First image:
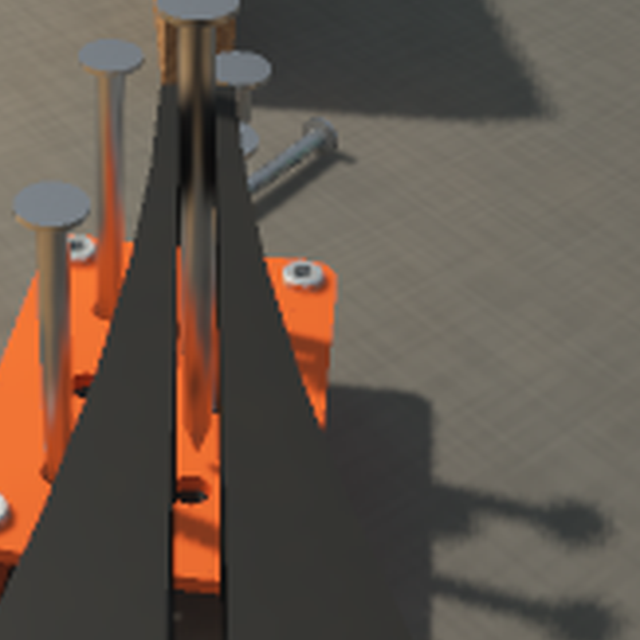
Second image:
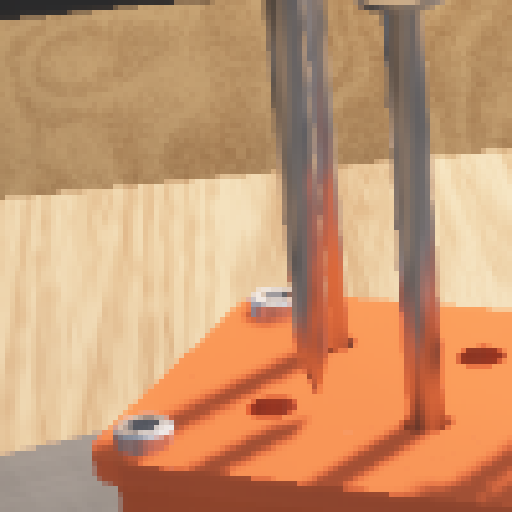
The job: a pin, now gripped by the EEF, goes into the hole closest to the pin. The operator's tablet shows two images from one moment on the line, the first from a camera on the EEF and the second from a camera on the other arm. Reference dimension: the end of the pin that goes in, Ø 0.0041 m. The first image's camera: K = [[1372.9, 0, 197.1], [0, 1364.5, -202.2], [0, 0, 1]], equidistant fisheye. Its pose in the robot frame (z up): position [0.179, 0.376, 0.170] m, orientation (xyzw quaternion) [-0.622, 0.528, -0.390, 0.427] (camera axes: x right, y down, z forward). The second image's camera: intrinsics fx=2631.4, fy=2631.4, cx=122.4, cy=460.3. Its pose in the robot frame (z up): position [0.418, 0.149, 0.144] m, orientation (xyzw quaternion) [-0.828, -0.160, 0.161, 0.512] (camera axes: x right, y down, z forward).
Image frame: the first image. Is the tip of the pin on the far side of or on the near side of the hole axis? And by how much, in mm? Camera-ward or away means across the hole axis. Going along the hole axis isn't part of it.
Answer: far side, 5.5 mm
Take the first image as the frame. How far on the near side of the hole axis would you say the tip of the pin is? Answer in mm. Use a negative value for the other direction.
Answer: -5.5
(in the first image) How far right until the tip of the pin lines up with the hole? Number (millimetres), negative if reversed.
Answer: -0.6
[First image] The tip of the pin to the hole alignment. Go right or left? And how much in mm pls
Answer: left, 0.6 mm
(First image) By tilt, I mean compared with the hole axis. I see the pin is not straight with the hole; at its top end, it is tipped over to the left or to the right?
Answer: It is tipped to the left.
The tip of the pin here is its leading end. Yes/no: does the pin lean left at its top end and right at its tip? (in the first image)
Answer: yes
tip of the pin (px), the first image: [197, 450]
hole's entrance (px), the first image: [191, 489]
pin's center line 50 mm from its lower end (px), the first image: [197, 165]
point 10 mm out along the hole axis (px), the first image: [193, 441]
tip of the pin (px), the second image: [316, 392]
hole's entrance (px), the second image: [271, 407]
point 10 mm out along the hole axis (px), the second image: [264, 323]
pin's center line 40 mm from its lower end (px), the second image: [285, 33]
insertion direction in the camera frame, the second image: [0.10, 0.90, 0.42]
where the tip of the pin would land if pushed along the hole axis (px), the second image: [318, 411]
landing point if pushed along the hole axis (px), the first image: [197, 461]
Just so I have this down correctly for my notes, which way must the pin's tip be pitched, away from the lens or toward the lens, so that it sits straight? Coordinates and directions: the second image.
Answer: Away
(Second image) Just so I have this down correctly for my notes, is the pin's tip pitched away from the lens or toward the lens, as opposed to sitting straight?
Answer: Toward
